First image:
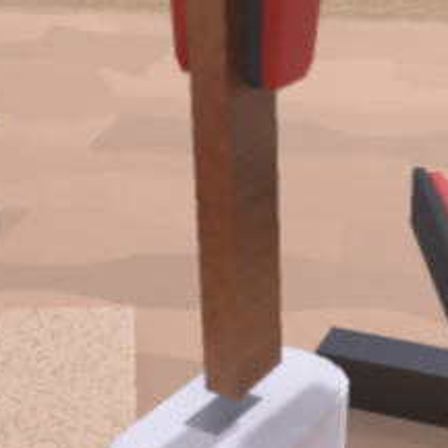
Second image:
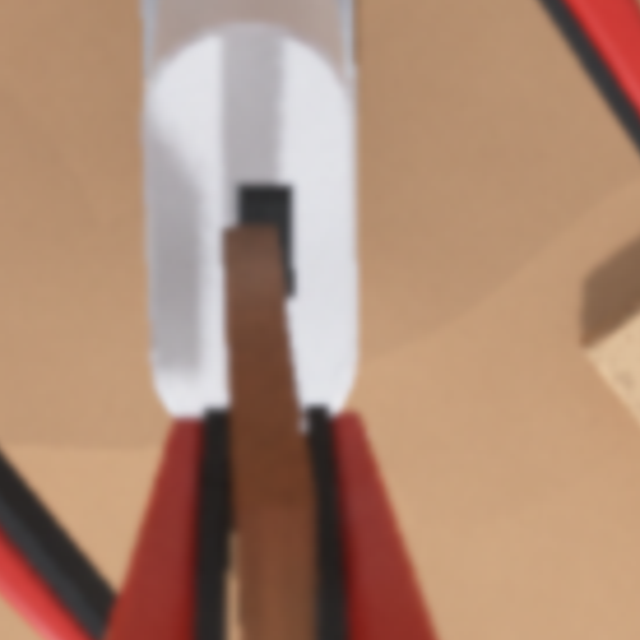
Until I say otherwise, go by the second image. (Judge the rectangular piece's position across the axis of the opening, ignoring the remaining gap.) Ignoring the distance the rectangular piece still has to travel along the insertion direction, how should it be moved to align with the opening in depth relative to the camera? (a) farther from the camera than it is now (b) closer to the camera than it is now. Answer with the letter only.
b

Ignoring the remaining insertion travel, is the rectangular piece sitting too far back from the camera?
Yes.

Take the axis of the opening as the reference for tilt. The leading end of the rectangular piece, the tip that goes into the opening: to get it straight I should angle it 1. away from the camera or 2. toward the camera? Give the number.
2

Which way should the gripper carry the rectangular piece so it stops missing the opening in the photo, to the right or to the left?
It should carry it to the right.
